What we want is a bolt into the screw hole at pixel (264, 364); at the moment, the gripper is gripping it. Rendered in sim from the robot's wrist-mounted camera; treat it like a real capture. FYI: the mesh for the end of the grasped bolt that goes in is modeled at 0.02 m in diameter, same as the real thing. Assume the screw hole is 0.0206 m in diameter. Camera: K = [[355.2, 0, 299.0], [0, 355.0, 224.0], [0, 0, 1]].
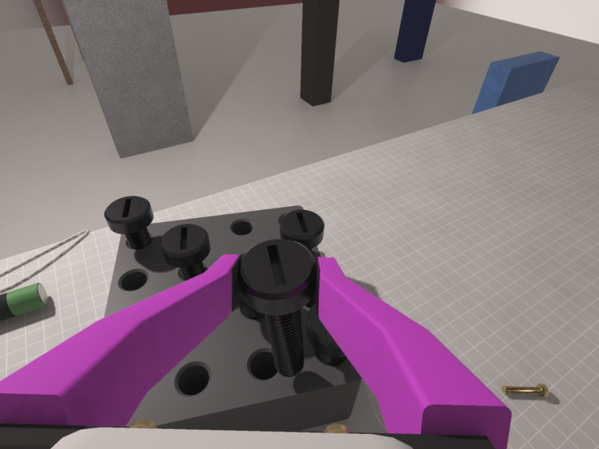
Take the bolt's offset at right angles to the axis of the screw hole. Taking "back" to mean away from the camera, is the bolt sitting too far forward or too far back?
too far forward

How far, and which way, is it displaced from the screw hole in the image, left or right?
17.0 mm right

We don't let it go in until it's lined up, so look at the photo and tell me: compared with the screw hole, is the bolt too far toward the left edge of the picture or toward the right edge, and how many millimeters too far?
Toward the right edge, 17.0 mm

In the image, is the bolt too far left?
No

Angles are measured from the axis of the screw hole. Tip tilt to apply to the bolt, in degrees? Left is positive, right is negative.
+4.0°
